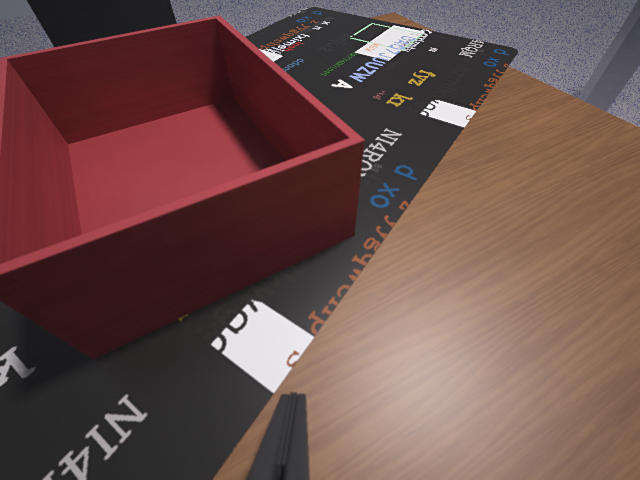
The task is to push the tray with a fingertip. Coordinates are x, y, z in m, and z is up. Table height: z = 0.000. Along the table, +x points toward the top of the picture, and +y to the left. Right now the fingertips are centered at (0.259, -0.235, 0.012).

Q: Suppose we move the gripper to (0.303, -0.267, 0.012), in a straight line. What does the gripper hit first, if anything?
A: Nothing
